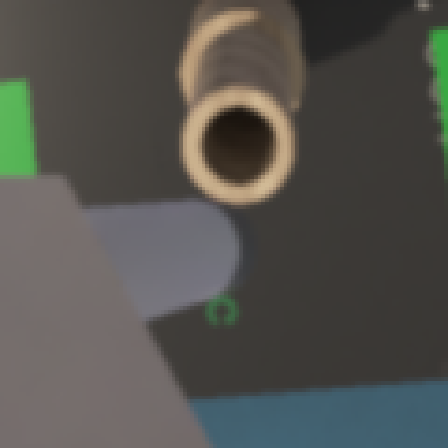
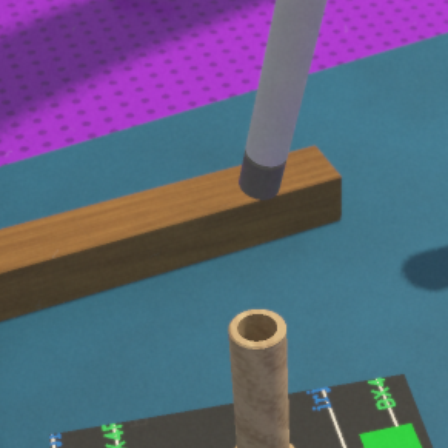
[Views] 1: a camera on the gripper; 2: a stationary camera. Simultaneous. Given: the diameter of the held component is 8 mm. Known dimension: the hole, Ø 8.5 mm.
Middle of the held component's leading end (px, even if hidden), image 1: [215, 245]
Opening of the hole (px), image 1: [239, 145]
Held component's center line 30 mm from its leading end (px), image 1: [140, 261]
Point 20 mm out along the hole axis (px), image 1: [236, 189]
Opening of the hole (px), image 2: [257, 327]
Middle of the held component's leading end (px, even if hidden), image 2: [258, 187]
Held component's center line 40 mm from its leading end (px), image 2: [294, 28]
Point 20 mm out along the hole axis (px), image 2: [253, 256]
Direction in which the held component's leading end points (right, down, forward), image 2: [-0.26, 0.57, 0.78]
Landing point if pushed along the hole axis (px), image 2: [264, 322]
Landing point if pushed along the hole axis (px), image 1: [223, 156]

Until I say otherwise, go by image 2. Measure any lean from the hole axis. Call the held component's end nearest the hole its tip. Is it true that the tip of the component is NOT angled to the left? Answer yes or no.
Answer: no

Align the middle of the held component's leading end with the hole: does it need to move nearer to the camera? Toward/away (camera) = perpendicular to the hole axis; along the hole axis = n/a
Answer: Yes

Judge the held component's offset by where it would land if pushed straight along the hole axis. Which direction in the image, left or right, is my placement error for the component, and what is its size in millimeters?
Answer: Right, 1.6 mm

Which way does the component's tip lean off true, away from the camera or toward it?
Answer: Away

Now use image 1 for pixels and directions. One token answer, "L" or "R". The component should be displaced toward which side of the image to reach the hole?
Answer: R

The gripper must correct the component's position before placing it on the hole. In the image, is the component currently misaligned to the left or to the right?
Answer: To the left

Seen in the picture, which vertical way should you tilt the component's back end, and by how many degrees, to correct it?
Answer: Down, 12.1°

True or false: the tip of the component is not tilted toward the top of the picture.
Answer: True
